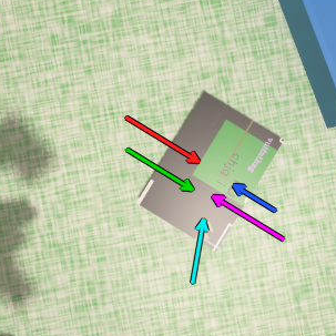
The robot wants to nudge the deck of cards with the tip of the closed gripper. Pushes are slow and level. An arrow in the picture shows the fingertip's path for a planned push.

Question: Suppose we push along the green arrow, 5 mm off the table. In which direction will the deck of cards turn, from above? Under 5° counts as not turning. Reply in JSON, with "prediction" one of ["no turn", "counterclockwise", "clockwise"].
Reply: {"prediction": "counterclockwise"}
